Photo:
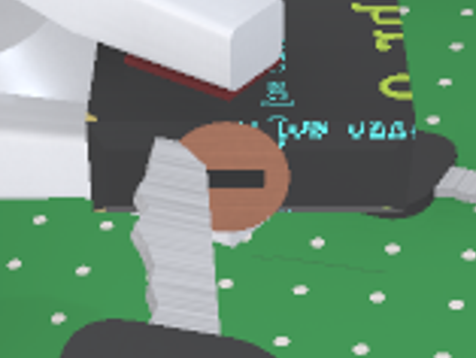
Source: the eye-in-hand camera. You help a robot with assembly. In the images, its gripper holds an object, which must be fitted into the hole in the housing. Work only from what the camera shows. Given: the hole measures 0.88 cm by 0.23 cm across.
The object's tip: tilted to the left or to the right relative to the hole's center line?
Left

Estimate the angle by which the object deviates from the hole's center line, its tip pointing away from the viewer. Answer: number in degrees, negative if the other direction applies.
-11

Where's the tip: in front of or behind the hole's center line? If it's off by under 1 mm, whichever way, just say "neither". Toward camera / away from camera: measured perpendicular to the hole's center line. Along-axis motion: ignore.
In front

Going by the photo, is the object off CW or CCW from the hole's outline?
It's off 19° CW.

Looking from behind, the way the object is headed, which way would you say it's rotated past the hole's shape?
Clockwise.

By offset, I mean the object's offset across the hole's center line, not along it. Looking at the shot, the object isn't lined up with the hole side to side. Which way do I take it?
Right

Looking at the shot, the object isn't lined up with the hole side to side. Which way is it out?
Left
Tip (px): (165, 145)
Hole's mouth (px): (226, 178)
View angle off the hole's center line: 32°
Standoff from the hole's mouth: 5 mm
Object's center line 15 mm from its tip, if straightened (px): (158, 225)
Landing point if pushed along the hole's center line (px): (167, 119)
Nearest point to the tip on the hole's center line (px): (226, 205)
